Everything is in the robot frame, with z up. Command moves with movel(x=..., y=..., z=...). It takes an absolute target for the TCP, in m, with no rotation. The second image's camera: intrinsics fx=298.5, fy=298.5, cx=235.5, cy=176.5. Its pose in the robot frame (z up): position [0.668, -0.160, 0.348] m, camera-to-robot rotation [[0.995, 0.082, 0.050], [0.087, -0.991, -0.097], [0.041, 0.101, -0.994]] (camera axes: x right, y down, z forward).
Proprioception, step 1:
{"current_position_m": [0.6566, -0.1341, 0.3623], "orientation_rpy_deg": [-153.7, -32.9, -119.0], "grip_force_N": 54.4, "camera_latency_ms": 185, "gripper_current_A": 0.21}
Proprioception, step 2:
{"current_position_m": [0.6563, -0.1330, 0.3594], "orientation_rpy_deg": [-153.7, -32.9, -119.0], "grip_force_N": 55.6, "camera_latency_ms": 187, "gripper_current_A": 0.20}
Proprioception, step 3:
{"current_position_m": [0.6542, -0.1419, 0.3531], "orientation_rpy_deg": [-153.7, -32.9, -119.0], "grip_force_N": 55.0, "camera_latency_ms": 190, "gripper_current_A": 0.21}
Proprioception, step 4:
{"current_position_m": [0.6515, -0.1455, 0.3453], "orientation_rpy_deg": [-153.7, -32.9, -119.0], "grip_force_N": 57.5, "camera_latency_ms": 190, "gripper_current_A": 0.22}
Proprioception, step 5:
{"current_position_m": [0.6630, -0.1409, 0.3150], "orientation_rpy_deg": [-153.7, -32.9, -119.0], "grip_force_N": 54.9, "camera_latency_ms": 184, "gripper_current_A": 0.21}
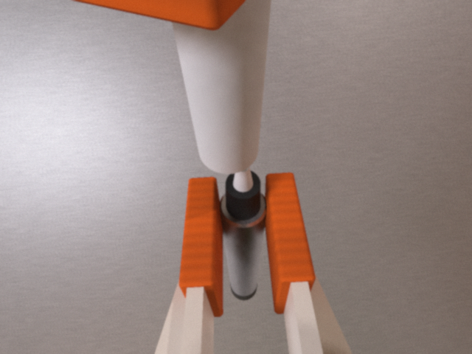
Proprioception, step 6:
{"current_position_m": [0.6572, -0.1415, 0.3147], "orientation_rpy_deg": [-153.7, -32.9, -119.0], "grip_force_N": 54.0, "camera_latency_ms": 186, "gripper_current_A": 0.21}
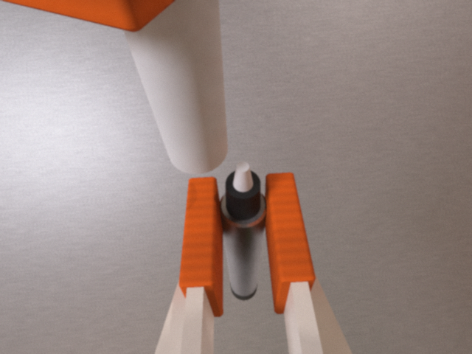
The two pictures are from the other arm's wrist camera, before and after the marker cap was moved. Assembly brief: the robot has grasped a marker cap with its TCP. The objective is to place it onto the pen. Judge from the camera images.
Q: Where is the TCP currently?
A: [0.6572, -0.1415, 0.3147]

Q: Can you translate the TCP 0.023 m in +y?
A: movel(x=0.6572, y=-0.1185, z=0.3147)
